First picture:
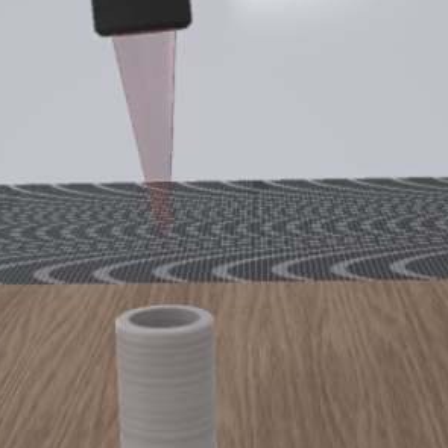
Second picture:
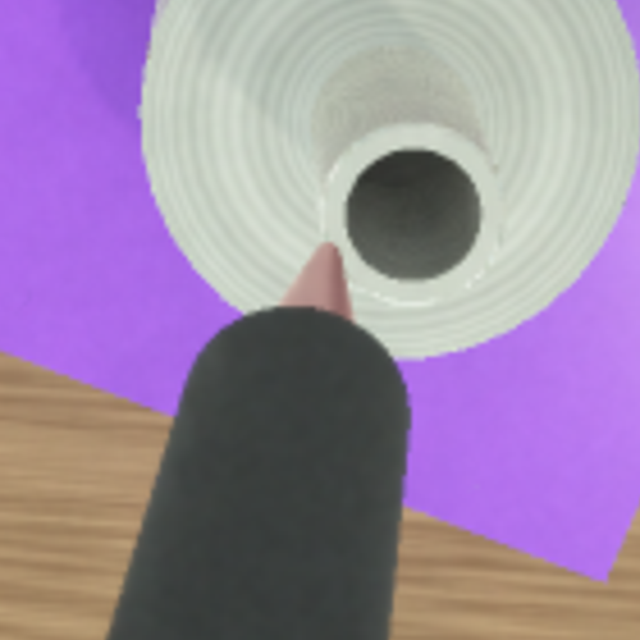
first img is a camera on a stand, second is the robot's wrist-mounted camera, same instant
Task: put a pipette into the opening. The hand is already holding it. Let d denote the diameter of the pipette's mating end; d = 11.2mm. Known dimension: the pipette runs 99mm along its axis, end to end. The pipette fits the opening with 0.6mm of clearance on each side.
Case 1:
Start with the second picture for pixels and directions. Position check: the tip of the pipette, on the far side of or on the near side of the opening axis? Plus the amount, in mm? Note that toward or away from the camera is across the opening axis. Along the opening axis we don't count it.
2 mm to the near side

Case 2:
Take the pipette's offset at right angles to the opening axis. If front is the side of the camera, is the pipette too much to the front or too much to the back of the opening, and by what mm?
Too much to the front, 2 mm.

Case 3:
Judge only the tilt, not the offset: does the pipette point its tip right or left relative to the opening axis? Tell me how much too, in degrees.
5.9° right

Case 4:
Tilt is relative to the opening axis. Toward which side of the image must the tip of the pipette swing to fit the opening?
Left

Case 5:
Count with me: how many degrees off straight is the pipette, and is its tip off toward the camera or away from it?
2.8 degrees, toward the camera.
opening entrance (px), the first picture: x=164, y=317
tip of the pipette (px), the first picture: x=163, y=229
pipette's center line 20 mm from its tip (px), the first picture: x=151, y=114
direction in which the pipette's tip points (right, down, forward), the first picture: [0.09, 0.98, 0.15]
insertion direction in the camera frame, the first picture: [0.03, 0.97, 0.24]
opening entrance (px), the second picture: x=413, y=215
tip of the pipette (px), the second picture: x=328, y=254
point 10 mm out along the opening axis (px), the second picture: x=419, y=245
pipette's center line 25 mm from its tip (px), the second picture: x=305, y=364
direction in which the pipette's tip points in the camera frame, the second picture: [0.07, -0.20, 0.98]
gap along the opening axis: 14 mm
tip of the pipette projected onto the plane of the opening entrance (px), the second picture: x=323, y=212
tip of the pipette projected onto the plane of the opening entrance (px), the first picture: x=165, y=304
